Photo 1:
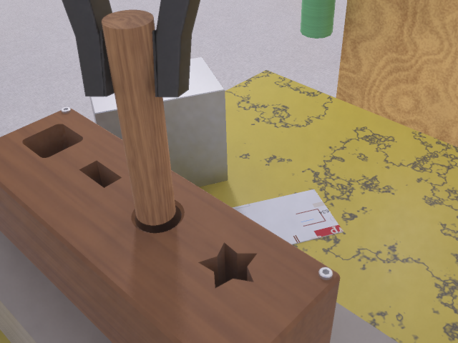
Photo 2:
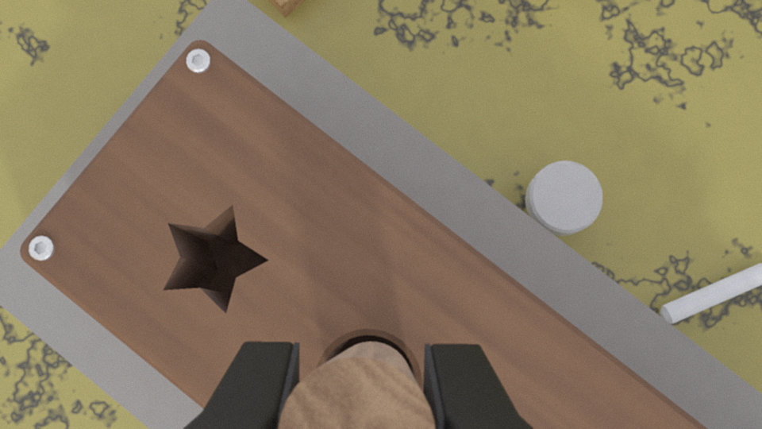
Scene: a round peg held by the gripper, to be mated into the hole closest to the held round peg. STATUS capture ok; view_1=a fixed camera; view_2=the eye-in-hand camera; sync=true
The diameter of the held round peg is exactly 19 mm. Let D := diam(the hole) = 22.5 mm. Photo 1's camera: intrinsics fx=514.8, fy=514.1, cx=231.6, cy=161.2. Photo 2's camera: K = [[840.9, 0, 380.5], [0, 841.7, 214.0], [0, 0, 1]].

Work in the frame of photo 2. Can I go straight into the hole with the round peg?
Yes. It's lined up and straight, so guide it straight in.
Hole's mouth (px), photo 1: [158, 214]
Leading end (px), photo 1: [155, 211]
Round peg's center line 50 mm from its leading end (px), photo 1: [143, 123]
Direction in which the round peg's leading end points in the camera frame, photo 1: [0.02, 0.80, 0.60]
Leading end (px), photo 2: [371, 383]
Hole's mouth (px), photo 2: [368, 383]
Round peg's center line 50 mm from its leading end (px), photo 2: [365, 402]
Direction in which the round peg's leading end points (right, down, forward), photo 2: [0.01, 0.13, 0.99]
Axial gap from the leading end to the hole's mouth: 2.0 mm
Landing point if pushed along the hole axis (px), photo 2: [371, 382]
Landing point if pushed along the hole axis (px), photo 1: [156, 214]
